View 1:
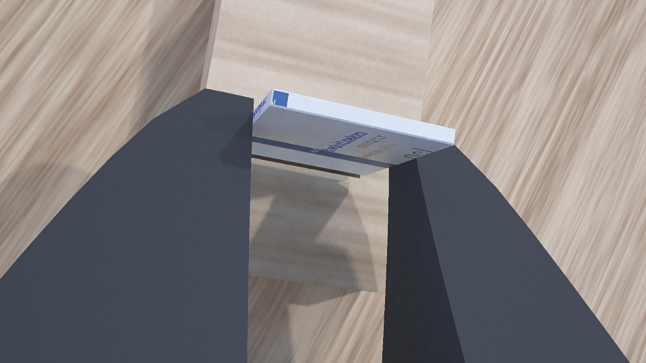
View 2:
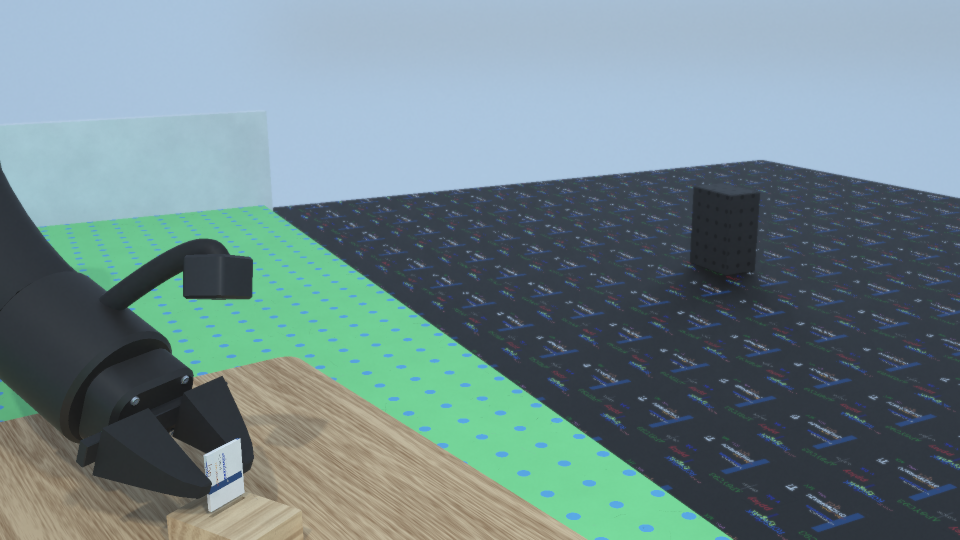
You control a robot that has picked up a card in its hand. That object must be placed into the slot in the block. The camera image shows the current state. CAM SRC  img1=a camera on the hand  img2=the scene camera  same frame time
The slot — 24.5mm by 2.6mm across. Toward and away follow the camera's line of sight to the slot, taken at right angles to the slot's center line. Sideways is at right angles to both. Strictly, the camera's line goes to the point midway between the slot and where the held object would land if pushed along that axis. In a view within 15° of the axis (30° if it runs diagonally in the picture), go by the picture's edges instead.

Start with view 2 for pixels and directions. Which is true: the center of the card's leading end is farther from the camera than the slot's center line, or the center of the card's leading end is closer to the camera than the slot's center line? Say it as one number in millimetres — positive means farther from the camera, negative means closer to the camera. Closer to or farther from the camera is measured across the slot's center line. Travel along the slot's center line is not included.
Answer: 0
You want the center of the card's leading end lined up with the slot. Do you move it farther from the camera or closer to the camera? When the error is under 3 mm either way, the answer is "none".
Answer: none
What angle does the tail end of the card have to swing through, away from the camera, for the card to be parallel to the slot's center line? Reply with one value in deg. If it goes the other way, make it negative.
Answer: 0
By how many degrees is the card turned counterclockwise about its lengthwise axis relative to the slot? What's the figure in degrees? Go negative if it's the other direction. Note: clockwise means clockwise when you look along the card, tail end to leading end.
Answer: 0
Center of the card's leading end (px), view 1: (300,157)
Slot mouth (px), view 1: (296,158)
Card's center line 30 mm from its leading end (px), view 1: (361,121)
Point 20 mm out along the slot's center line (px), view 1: (331,138)
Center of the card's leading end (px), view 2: (226,501)
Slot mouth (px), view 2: (227,506)
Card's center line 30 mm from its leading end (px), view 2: (222,450)
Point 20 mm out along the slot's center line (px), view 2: (224,472)
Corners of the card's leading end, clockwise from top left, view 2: (208,511), (241,492), (244,493), (211,512)
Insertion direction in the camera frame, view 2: [0.01, 0.96, 0.27]
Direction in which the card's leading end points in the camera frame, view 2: [0.00, 0.97, 0.26]
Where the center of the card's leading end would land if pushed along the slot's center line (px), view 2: (227,506)
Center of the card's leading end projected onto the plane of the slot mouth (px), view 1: (296,159)
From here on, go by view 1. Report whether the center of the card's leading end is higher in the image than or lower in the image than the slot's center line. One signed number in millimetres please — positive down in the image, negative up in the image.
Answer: 0
